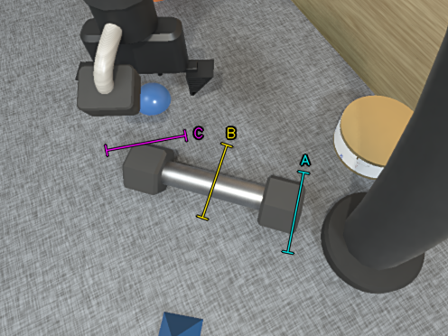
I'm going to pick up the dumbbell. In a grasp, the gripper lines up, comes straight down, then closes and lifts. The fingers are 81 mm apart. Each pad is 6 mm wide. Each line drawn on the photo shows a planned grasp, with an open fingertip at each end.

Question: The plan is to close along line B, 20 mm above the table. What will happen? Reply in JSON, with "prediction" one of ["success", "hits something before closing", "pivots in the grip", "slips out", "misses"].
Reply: {"prediction": "success"}
